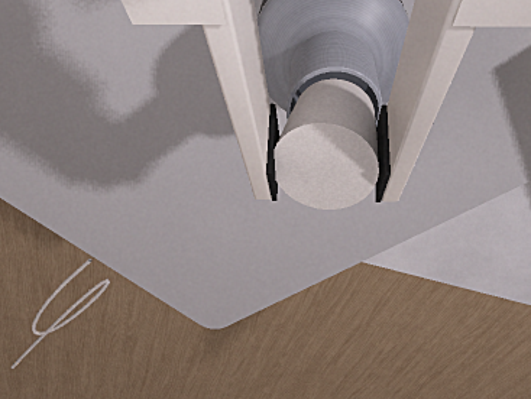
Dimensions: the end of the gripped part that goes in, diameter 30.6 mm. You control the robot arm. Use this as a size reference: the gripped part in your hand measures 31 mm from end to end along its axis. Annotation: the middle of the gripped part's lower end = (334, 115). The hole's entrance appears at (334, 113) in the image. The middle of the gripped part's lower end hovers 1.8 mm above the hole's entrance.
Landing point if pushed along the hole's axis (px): (334, 113)
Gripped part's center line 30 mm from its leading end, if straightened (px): (336, 166)
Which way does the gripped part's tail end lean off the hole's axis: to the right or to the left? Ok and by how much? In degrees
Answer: Left, 7°
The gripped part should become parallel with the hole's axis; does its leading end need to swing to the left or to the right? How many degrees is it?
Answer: Left, 7°
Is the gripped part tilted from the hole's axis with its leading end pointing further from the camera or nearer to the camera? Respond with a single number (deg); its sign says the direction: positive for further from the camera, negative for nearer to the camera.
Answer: 0
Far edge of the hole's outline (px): (335, 149)
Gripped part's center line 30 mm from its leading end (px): (324, 166)
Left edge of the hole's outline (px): (290, 115)
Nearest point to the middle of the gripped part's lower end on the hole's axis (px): (334, 115)
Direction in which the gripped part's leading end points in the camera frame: [0.14, -0.65, 0.74]
